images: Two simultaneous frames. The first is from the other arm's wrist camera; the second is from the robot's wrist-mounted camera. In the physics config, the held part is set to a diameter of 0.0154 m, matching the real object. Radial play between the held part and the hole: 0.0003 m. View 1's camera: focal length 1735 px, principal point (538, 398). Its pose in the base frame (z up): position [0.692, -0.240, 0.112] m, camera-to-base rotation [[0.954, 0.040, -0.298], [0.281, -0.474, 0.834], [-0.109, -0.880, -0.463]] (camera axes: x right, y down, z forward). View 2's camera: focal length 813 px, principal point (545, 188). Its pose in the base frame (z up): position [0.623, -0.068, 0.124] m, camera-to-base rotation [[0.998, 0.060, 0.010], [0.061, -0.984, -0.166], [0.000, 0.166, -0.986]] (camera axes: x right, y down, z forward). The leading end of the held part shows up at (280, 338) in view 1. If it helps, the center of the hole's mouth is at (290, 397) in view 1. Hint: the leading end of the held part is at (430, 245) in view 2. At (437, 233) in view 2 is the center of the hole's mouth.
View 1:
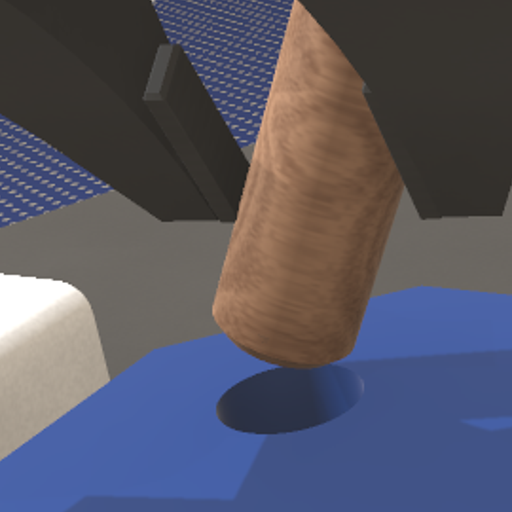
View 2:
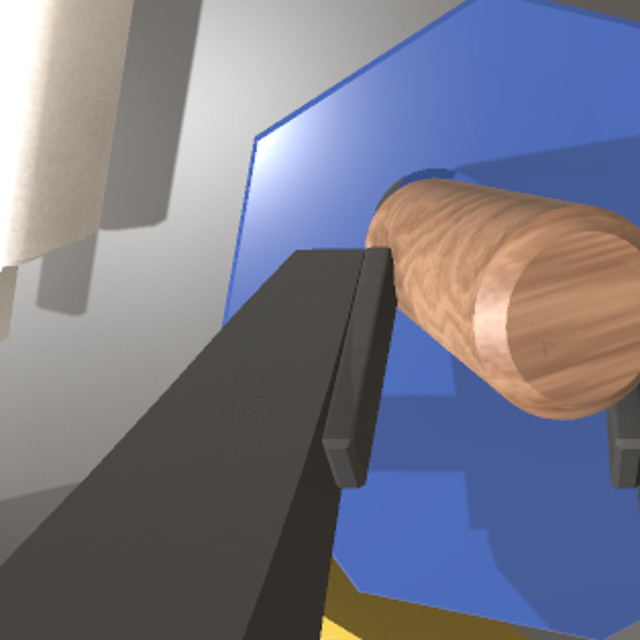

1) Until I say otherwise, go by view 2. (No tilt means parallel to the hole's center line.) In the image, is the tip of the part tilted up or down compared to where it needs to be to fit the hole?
down

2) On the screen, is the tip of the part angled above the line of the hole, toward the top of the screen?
No

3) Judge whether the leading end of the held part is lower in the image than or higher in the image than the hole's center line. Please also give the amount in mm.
higher, 0.3 mm

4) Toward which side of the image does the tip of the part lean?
Left
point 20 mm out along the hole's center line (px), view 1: (256, 225)
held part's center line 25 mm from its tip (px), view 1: (342, 124)
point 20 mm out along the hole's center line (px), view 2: (411, 279)
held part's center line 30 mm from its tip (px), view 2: (535, 294)
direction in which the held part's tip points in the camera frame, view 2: [-0.41, -0.07, 0.91]
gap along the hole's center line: 7.0 mm
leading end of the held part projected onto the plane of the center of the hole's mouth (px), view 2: (438, 231)
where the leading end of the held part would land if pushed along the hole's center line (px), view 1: (292, 396)
